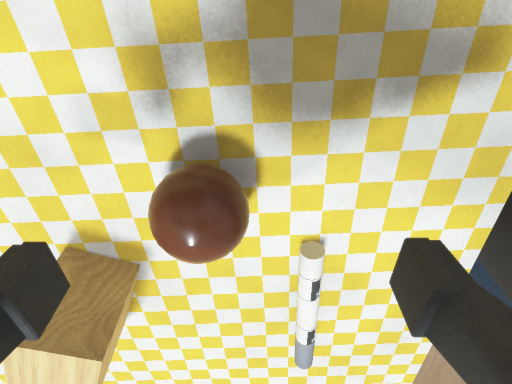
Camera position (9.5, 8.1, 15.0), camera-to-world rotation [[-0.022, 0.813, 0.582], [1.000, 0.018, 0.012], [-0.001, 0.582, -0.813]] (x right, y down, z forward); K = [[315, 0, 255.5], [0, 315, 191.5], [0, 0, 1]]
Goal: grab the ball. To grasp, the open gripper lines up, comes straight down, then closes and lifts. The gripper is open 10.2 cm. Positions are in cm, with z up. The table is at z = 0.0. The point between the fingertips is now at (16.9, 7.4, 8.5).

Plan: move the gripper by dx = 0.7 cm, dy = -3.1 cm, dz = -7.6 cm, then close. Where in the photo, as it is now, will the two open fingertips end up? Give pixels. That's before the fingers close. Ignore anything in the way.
(77, 158) and (276, 156)

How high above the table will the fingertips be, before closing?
0.9 cm

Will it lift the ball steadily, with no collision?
No.

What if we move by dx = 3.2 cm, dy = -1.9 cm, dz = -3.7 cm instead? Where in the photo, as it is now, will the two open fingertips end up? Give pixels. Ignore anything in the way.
(82, 249) and (304, 247)

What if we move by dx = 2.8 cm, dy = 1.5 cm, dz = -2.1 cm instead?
(147, 272) and (394, 269)

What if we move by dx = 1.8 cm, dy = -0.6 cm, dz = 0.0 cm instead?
(59, 300) and (361, 297)

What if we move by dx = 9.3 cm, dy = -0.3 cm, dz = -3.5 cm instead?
(142, 328) and (321, 326)

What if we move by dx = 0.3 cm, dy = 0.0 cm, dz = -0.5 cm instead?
(71, 256) and (387, 253)

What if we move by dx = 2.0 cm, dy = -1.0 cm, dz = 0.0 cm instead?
(49, 303) and (348, 300)

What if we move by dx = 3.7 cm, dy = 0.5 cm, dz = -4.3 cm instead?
(141, 248) and (353, 246)
